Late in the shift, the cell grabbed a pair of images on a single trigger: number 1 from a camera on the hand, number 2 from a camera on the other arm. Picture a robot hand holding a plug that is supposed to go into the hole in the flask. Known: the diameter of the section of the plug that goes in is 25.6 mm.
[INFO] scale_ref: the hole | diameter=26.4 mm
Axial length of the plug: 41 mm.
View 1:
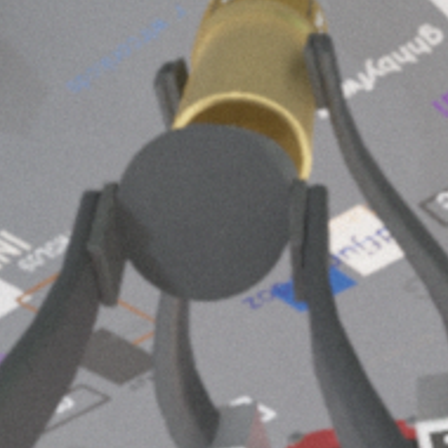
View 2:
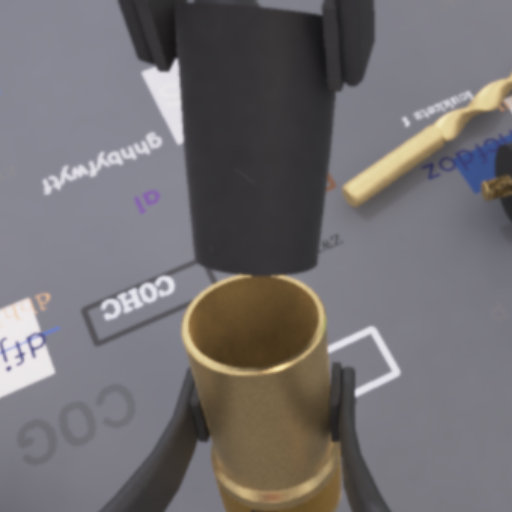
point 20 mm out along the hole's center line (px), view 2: (241, 240)
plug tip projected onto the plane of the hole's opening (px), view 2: (265, 315)
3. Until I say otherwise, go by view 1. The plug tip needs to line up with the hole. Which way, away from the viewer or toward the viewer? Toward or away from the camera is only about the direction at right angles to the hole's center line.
away
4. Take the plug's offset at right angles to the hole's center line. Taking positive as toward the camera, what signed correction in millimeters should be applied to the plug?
-1.9 mm
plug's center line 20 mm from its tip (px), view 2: (258, 148)
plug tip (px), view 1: (240, 190)
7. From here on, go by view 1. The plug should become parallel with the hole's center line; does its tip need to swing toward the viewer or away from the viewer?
toward
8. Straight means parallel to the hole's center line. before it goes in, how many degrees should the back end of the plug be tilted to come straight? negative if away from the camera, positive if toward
-25.2°
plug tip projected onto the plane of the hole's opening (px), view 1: (247, 153)
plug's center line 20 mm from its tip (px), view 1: (224, 200)
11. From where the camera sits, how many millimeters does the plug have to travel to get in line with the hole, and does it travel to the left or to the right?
1.5 mm, to the left
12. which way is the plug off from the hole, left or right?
right
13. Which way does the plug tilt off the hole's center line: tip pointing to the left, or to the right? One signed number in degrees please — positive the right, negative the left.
7.0
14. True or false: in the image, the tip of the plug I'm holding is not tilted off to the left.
True
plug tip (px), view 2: (257, 259)
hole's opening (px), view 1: (238, 159)
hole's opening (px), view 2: (254, 319)
